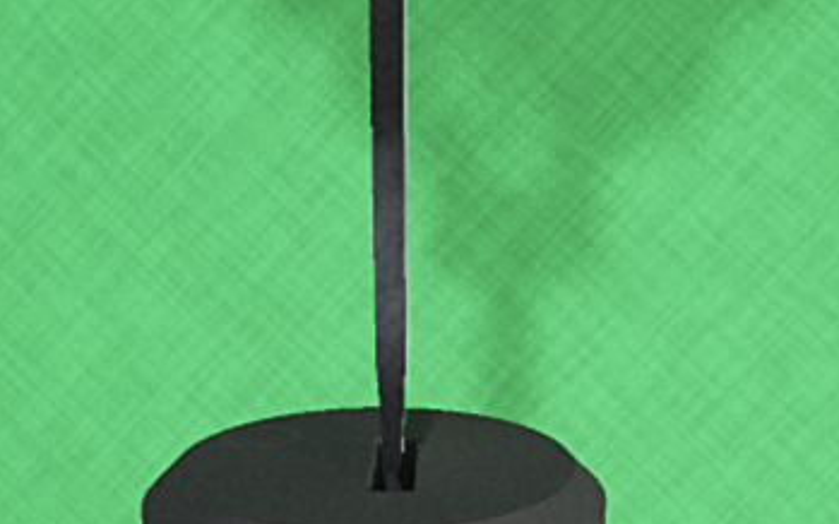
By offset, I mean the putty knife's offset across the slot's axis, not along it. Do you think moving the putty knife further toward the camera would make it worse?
No

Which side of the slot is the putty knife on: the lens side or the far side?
the far side

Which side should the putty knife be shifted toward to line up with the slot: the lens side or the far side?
the lens side
